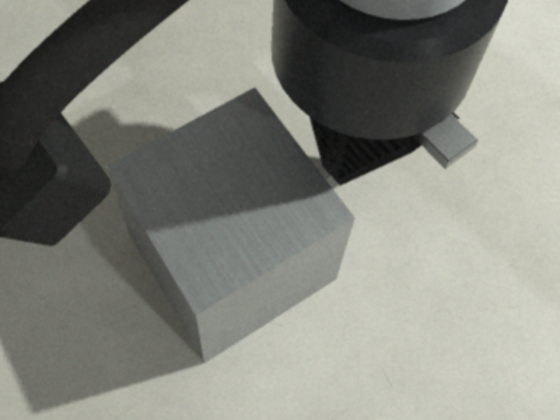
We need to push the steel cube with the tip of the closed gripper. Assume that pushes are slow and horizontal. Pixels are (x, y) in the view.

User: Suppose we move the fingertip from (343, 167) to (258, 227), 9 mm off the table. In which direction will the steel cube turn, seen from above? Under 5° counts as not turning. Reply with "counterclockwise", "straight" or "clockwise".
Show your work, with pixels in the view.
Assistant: In the view, it goes mostly left.
The center of mass is at (229, 226). Projected to the push's height, it's at (230, 248).
The push's line passes through the center of mass.
Pushing left, through the center of mass, slides it with almost no turn.
Answer: straight
